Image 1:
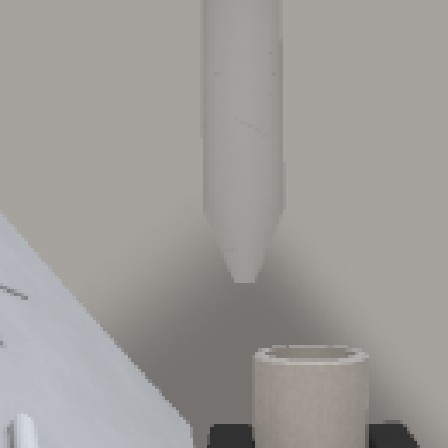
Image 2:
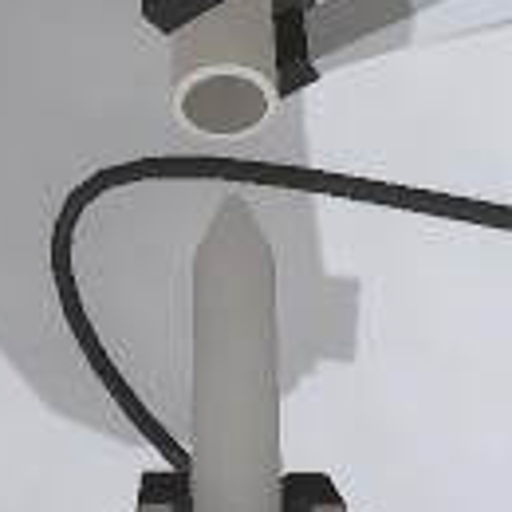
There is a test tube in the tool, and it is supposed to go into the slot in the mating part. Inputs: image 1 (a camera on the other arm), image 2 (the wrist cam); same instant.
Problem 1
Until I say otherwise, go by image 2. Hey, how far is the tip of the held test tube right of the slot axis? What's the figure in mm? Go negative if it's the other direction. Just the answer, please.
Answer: 0.9
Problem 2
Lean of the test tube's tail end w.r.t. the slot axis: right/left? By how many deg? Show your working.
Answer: Tip at x=233, y=199
30 mm back along its center line: x=235, y=376
If it were straight, that would be at x=239, y=372
The difference has a component of 4.6 px left
At about 7.37 px/mm, that's 4.6 / 7.37 = 0.6 mm
Its tail end leans asin(0.6 / 30) = 1° that way, so its tip points right
Answer: 1 degree left
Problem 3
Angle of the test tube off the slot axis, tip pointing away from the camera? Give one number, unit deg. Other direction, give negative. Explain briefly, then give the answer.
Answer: If it were straight, the test tube would be seen about 51° from end-on
It's seen about 53° from end-on
Its tail end leans 53 - 51 = 2° away from the camera, so its tip points toward the camera
Answer: -2
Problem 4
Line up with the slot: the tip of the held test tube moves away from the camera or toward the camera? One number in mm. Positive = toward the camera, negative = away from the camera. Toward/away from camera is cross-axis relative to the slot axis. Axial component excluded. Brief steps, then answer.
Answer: Image 2: tip at x=233, y=199, slot at x=224, y=105
Image 1: tip at x=244, y=282, slot at x=311, y=352
Let g be the gap along the axis, d the offset away from image 2's camera, and s the offset to the right in image 2
s ≈ 0.9 mm
In image 2 it looks 14.3 mm out along the axis: 0.72 g + 0.7 d = 14.3
In image 1 it looks 10.1 mm out along the axis: 0.99 g + 0.08 d - 0.13 s = 10.1
Solving: g = 9.5 mm, d = 10.7 mm
Answer: 10.7
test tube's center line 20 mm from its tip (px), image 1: x=242, y=145
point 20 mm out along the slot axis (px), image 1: x=311, y=210
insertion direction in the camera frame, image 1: [0.00, 1.00, 0.08]
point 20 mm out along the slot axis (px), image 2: x=227, y=209
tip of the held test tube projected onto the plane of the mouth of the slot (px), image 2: x=232, y=153
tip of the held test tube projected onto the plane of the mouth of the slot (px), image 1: x=245, y=347
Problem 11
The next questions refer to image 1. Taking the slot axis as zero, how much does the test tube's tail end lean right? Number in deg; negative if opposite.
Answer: -1
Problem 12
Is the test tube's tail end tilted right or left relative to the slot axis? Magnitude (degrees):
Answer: 1 degree left
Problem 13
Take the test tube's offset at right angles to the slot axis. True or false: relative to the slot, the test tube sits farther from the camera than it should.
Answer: True
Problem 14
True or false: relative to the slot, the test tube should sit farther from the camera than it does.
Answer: False
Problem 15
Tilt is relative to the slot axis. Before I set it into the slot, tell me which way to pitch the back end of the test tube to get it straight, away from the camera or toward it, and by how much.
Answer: Toward the camera by 2°
